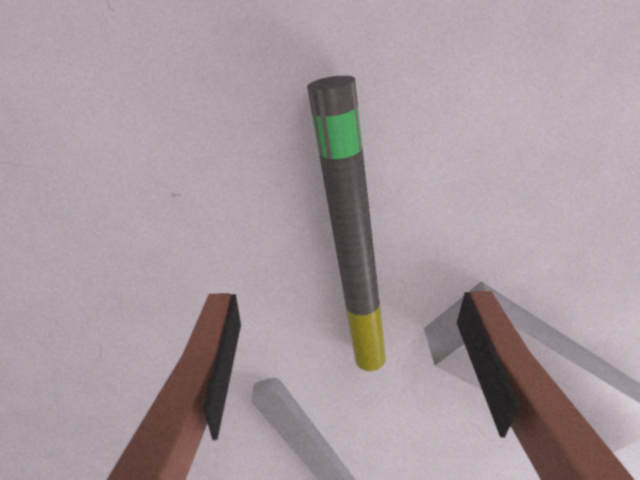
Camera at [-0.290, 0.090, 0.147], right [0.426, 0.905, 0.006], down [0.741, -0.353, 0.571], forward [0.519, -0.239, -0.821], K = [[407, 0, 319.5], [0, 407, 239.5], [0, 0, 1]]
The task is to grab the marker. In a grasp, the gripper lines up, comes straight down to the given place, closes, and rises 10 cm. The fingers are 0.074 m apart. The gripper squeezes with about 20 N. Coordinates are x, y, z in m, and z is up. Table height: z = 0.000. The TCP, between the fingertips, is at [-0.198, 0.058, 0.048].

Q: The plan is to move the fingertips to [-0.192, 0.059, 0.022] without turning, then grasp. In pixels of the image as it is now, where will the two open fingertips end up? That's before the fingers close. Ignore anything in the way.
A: [260, 271] and [447, 270]

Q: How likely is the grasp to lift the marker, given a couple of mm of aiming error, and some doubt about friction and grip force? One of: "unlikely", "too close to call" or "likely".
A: unlikely
